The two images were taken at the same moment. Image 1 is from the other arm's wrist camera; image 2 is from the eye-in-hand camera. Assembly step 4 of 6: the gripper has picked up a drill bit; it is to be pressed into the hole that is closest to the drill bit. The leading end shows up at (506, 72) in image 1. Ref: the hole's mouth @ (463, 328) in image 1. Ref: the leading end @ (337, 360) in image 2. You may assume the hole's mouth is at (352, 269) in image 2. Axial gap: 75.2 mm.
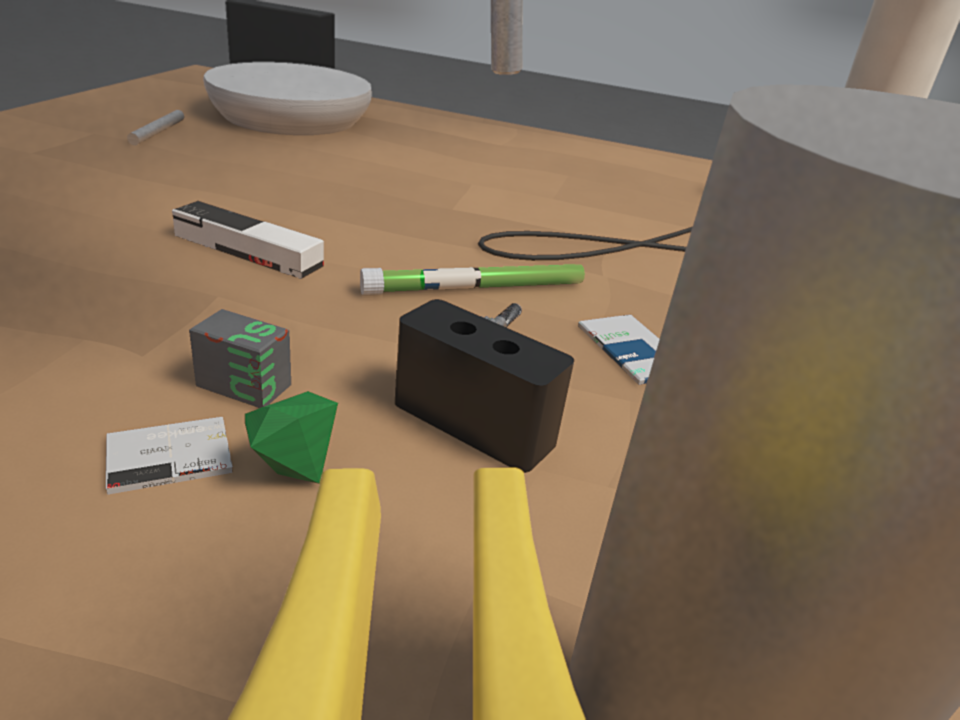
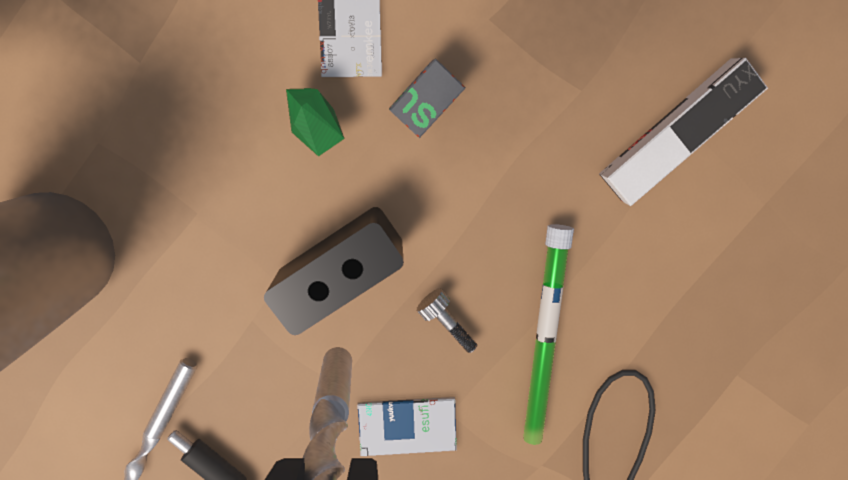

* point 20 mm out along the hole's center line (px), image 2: (349, 284)

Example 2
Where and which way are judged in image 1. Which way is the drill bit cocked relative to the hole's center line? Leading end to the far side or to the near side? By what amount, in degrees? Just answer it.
0.8° to the far side

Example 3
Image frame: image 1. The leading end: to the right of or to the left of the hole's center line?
right

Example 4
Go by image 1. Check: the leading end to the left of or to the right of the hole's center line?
right
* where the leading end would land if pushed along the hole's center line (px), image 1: (475, 326)
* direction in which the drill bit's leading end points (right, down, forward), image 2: [-0.10, -0.11, 0.99]

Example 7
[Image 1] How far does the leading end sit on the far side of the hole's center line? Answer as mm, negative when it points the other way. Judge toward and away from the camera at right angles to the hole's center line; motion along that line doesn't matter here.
1.9

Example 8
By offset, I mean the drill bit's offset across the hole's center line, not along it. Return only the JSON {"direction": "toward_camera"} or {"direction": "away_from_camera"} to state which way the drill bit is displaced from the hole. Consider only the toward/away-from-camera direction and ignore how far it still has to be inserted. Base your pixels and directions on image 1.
{"direction": "away_from_camera"}
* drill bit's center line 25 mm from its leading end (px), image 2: (333, 391)
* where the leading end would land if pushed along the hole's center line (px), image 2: (353, 279)
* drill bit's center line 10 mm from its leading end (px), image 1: (506, 29)
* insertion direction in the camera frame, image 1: [-0.11, 0.84, 0.53]

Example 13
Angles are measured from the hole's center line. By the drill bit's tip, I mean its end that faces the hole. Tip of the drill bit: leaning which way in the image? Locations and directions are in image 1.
Right
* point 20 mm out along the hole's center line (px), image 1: (469, 269)
